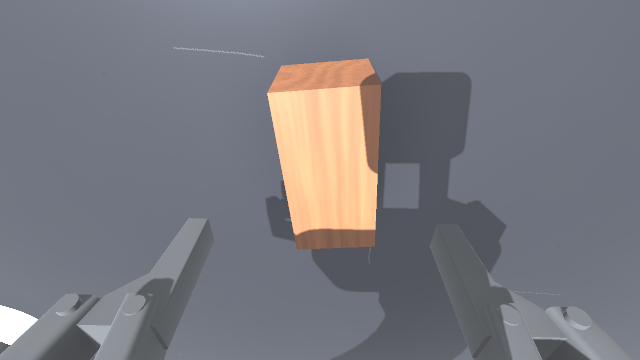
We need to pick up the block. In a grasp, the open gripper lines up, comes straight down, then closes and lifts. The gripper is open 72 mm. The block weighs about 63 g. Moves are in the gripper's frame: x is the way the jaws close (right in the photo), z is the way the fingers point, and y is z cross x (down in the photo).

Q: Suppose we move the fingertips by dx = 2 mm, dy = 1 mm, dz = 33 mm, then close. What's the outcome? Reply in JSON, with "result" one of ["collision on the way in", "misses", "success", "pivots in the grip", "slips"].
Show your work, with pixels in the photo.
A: Open fingertips: (241, 175) and (412, 179)
Their height above the table: 31 mm
Way in: clear.
The fingers overlap it by 5 mm from their tips.
Width at the pads: 38 mm
Once gripped, the pads press on it about 5° from head-on.
Weight: about 63 g
Center of mass: (330, 160), 1 mm horizontally from the middle of where it's gripped
The pads can hold that.
Answer: {"result": "success"}

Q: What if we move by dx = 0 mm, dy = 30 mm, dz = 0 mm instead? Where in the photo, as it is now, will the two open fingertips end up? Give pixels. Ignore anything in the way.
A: (227, 286) and (414, 291)
